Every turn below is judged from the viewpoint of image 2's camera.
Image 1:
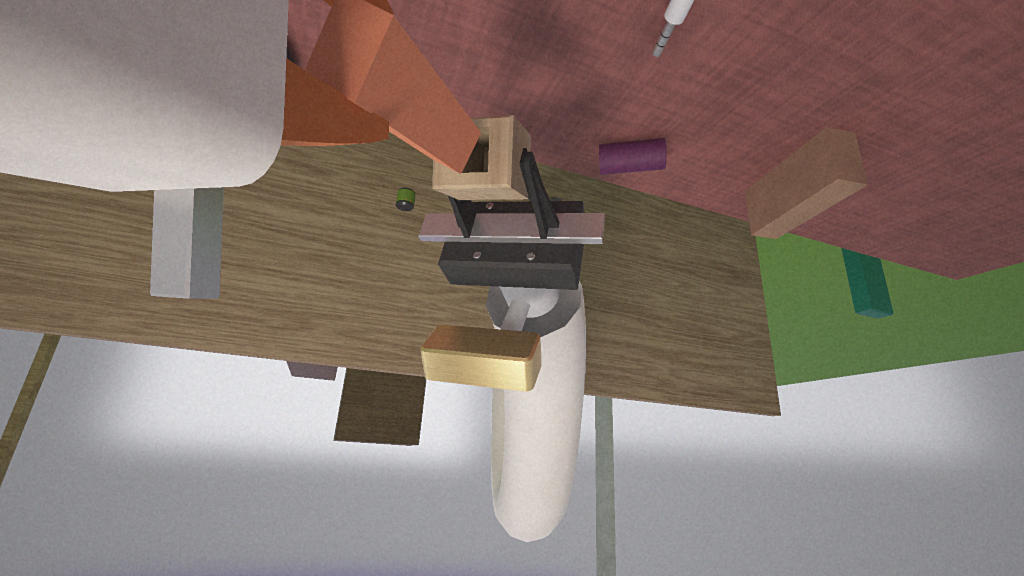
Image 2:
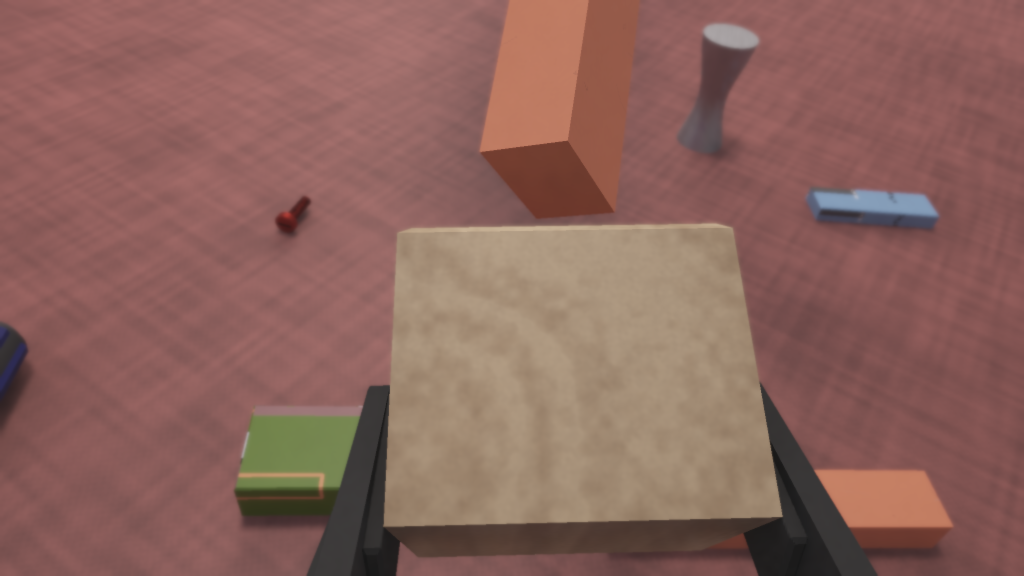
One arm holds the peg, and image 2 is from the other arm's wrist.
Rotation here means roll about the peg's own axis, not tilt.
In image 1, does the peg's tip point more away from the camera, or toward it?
away
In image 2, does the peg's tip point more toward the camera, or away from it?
toward
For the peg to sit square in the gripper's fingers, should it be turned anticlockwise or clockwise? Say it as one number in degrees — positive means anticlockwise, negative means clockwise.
-25
